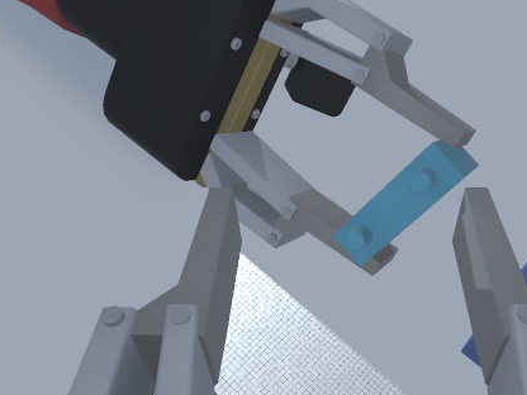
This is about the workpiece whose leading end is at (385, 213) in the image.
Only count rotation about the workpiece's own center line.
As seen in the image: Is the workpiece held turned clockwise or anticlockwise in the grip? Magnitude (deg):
clockwise, 15 degrees
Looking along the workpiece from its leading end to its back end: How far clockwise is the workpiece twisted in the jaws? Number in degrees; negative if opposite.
15
